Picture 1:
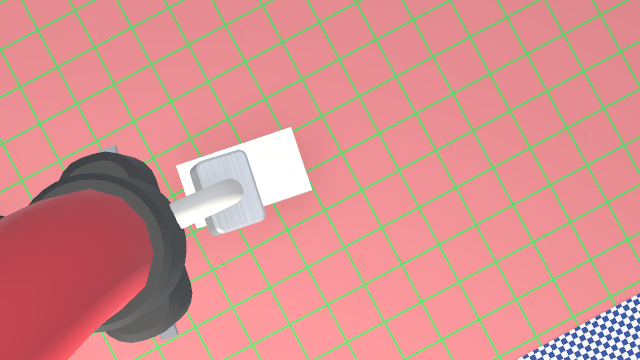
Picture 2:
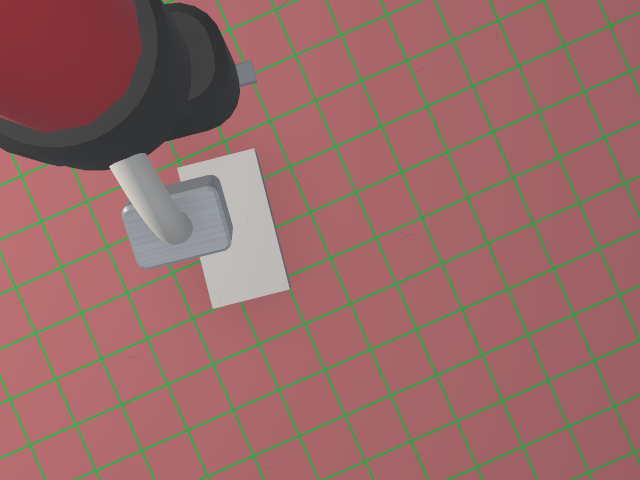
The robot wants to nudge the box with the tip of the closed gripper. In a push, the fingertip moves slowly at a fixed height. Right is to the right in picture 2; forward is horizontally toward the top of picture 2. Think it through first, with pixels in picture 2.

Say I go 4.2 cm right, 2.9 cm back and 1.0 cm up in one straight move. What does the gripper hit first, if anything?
Path of the gripper's tip: (175, 135) to (245, 183)
Height above the table: 0.5 cm to 1.5 cm
After 2.5 cm, a finger hits the box at (200, 162).
Answer: The box
